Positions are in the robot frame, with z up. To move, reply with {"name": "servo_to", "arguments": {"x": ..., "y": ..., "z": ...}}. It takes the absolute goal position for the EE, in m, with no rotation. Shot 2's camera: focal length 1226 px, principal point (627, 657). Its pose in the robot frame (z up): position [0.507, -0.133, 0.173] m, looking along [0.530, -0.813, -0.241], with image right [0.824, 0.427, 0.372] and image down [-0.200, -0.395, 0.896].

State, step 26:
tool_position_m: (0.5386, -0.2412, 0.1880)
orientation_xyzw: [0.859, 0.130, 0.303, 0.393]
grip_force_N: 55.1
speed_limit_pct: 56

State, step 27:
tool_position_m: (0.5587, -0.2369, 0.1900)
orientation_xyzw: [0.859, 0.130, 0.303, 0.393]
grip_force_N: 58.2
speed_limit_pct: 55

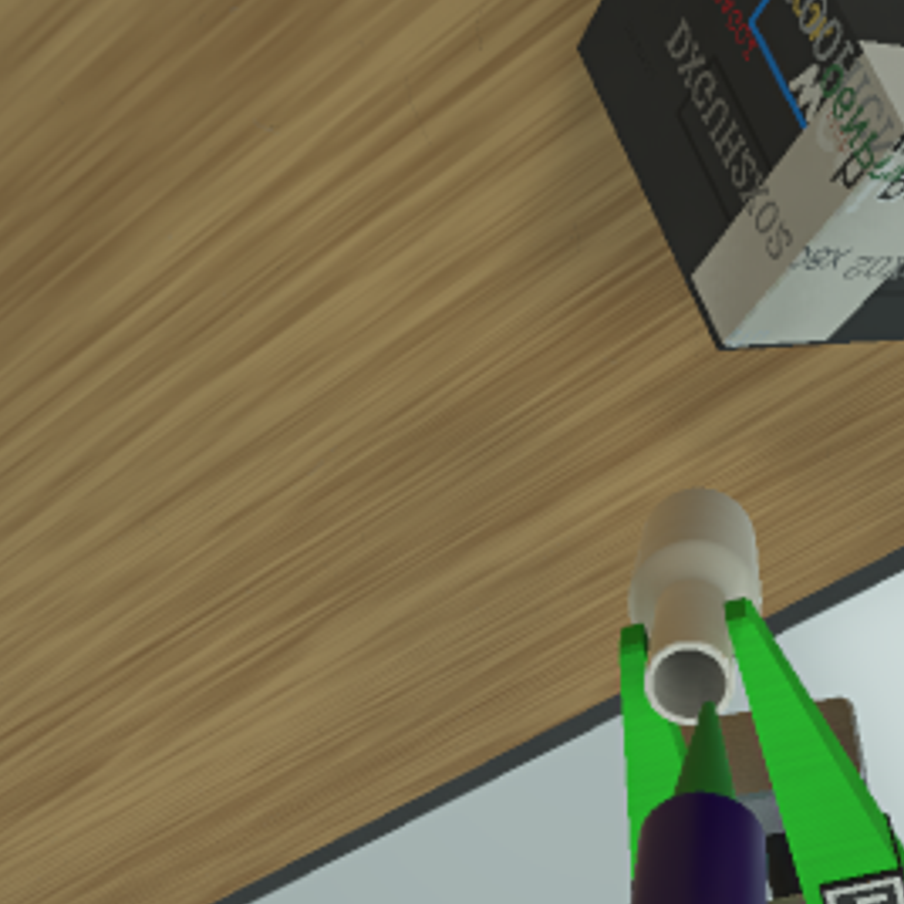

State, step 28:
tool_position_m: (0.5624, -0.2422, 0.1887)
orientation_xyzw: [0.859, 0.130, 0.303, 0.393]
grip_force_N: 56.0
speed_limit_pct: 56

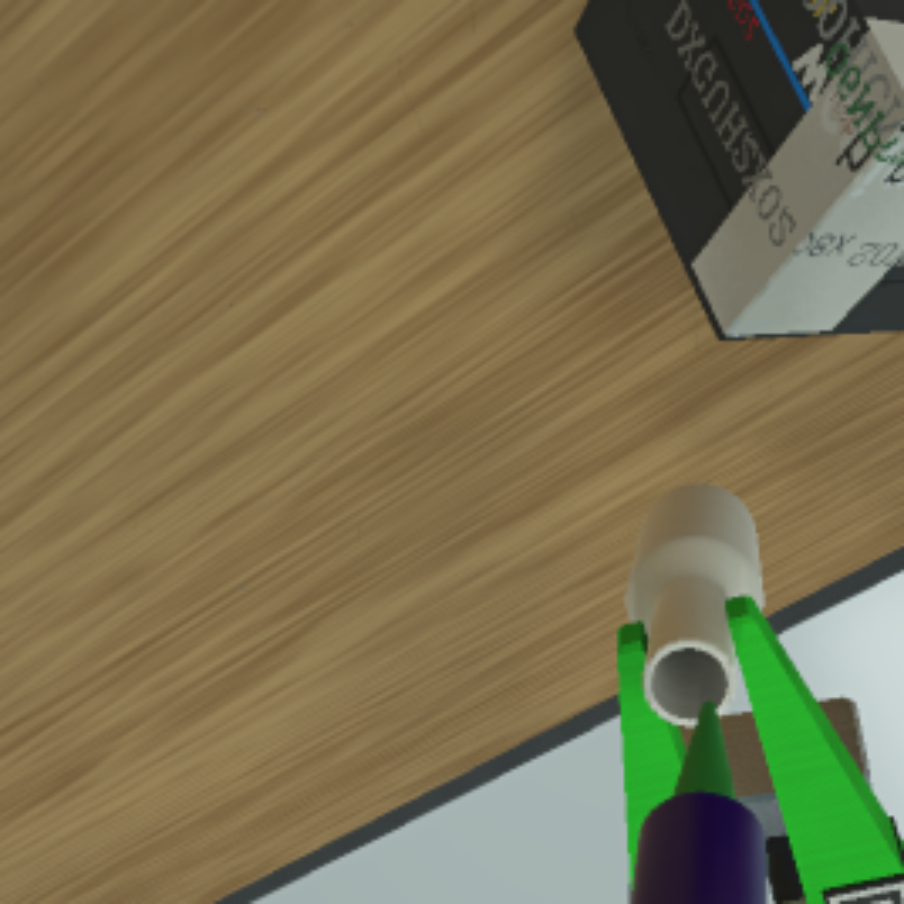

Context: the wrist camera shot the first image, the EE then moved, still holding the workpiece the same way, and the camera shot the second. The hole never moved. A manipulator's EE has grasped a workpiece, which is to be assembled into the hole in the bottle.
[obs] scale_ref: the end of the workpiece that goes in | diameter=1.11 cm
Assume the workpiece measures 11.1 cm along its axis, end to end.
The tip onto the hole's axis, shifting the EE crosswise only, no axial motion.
{"name": "servo_to", "arguments": {"x": 0.5598, "y": -0.2444, "z": 0.1881}}
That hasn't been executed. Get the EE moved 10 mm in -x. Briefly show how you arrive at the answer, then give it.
Now at (0.5624, -0.2422, 0.1887)
Move by (-0.0100, 0.0000, 0.0000)
x: 0.5624 - 0.0100 = 0.5524
y: -0.2422 + 0.0000 = -0.2422
z: 0.1887 + 0.0000 = 0.1887
Answer: {"name": "servo_to", "arguments": {"x": 0.5524, "y": -0.2422, "z": 0.1887}}
